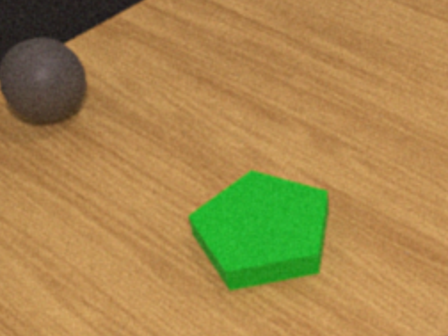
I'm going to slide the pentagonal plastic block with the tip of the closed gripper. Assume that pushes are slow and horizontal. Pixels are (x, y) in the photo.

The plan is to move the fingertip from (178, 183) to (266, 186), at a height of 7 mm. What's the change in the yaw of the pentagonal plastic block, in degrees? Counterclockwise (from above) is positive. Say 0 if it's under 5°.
-27
